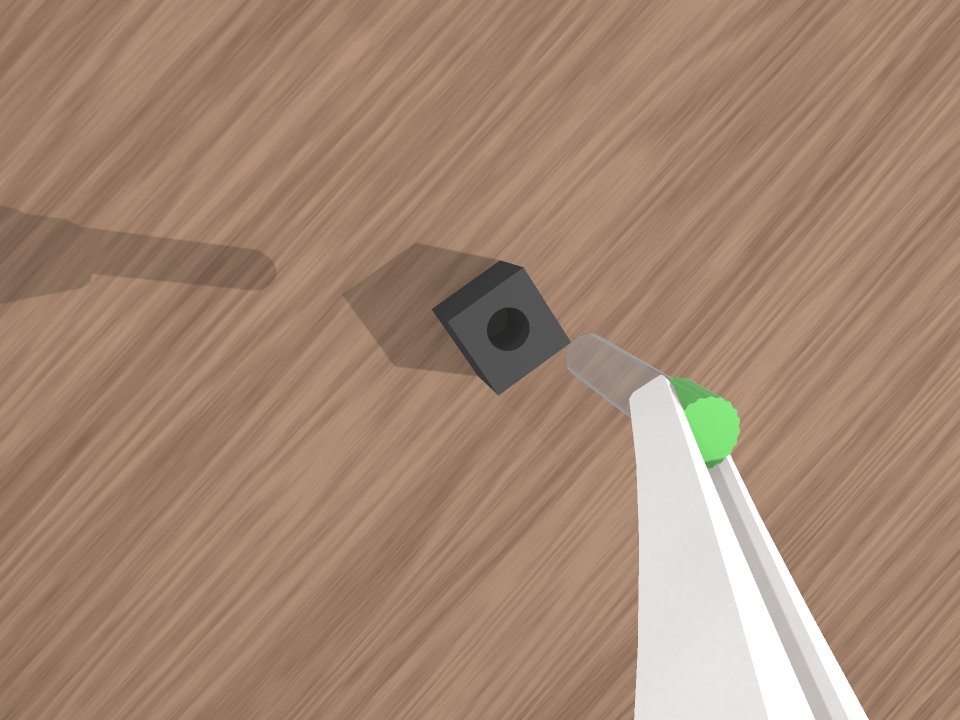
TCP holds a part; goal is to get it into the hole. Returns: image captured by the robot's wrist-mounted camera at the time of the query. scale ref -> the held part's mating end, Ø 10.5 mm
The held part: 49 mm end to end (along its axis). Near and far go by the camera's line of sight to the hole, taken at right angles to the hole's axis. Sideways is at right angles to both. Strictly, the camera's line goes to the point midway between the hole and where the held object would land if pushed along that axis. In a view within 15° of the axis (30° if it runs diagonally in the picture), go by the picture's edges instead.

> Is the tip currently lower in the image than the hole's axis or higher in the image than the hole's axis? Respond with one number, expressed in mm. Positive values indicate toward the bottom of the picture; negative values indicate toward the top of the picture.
-3.8
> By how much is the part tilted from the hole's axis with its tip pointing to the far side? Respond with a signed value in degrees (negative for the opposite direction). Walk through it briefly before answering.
If it were straight, the part would be seen about 25° from end-on
It's seen about 29° from end-on
Its tail end leans 29 - 25 = 4° to the far side, so its tip points to the near side
So: -4
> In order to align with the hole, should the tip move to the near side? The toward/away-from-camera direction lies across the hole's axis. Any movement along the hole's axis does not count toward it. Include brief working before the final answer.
Tip at [585, 354], hole at [508, 329]
Gap along the axis ≈ 40.2 mm
Pushed straight in, it lands at [530, 325]
Its miss has a component of 17.3 px to the far side
Scale that way ≈ 3.42 px/mm
Offset = 17.3 / 3.42 = 5.1 mm
So: Yes
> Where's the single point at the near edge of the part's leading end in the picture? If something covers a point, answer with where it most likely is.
[569, 345]
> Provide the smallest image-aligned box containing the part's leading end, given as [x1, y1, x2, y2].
[565, 334, 604, 374]
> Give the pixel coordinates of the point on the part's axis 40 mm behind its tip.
[677, 415]
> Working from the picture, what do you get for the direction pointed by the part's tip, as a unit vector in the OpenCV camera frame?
[-0.27, -0.27, 0.92]
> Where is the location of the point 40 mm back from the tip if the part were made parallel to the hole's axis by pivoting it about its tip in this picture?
[672, 400]
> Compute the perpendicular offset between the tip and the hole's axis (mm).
6.3 mm
